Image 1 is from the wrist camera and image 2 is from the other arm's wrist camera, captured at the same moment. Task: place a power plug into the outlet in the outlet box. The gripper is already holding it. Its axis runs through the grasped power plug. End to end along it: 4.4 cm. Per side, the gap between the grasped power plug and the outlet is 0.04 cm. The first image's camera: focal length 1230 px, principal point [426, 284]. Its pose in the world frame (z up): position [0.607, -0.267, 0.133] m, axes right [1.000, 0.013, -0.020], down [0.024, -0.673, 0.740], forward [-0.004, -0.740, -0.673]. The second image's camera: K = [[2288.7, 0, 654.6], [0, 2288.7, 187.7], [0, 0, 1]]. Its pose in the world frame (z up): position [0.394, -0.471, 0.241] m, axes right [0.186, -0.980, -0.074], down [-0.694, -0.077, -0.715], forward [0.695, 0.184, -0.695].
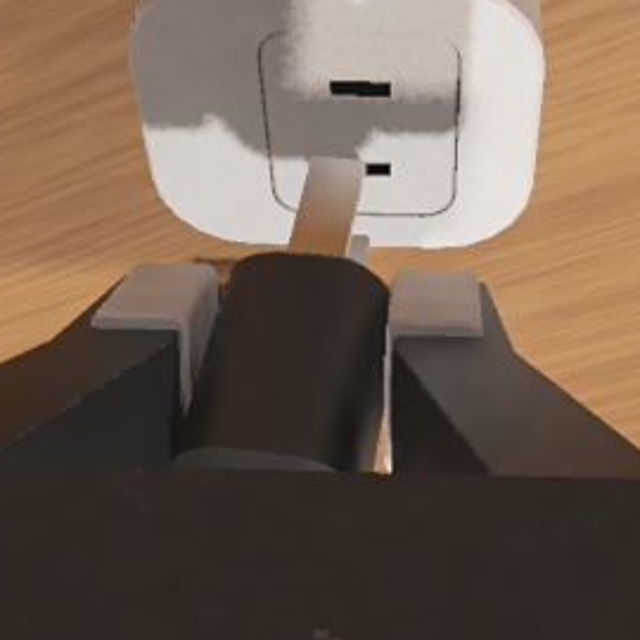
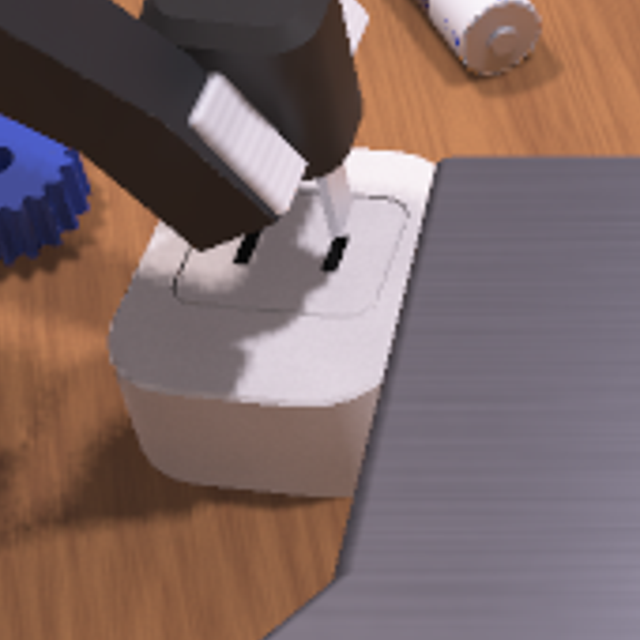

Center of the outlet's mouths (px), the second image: [291, 249]
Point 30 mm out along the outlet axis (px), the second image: [248, 87]
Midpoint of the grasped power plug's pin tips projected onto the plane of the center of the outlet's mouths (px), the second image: [308, 261]
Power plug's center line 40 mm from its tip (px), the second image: [241, 8]
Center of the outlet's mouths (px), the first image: [361, 130]

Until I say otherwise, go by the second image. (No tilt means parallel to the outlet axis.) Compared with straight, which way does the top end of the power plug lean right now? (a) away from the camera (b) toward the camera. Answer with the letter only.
b

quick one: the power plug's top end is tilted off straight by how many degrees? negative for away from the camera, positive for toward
+7°

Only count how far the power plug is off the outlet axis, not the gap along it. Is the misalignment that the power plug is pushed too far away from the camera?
No

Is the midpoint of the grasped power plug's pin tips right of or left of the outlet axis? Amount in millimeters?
Right, 1.9 mm
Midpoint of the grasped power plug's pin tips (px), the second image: [296, 215]
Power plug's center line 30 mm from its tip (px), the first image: [292, 409]
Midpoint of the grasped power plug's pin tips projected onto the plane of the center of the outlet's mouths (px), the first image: [346, 149]
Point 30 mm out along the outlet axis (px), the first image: [345, 317]
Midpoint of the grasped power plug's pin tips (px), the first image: [342, 199]

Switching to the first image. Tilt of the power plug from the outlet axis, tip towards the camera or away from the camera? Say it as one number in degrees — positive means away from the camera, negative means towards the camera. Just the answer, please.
-3

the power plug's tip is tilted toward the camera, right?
yes
